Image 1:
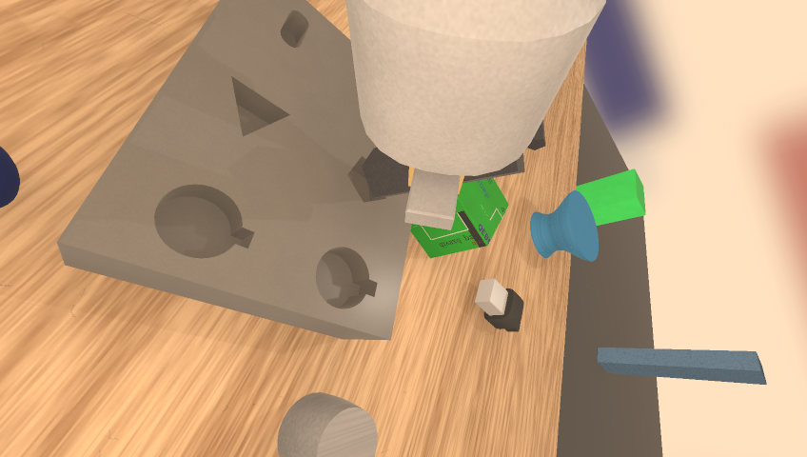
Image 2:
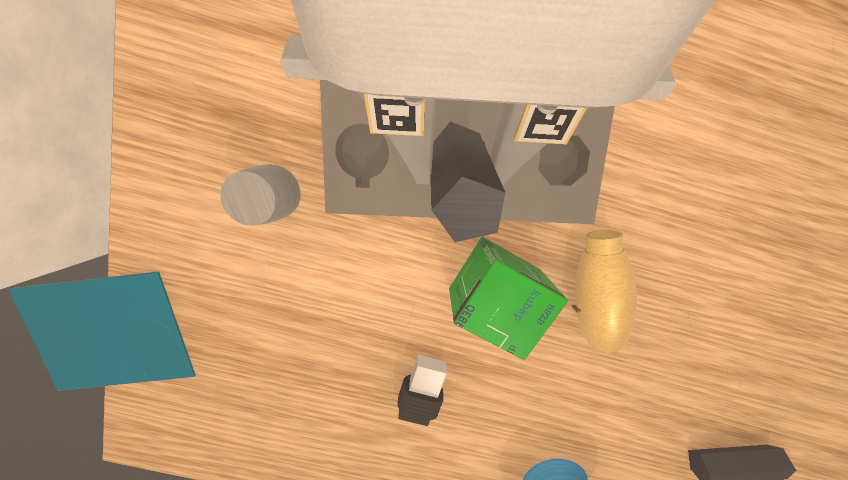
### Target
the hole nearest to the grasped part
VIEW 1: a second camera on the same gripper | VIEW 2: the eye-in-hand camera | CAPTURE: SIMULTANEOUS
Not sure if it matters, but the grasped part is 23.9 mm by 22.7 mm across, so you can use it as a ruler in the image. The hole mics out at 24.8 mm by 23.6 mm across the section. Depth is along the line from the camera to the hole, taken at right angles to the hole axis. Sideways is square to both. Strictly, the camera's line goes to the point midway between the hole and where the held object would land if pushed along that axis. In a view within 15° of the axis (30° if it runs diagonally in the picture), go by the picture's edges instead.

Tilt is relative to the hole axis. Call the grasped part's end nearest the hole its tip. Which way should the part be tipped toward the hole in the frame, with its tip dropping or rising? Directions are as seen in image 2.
dropping

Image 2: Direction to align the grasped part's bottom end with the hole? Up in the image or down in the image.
down

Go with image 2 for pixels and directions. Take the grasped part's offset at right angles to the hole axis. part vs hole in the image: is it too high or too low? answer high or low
high
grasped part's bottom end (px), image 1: [378, 175]
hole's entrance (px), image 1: [369, 180]
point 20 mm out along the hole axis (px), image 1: [394, 166]
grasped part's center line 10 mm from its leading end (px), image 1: [396, 171]
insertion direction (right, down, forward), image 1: [-0.68, 0.21, 0.70]
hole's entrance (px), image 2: [463, 156]
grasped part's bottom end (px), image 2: [456, 147]
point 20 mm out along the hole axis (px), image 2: [467, 157]
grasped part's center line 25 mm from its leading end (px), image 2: [460, 167]
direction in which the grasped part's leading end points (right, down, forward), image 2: [-0.01, -0.56, 0.83]
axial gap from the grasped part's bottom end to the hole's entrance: 14 mm
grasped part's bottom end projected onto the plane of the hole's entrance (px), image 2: [454, 147]
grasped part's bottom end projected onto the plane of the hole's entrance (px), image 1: [360, 184]
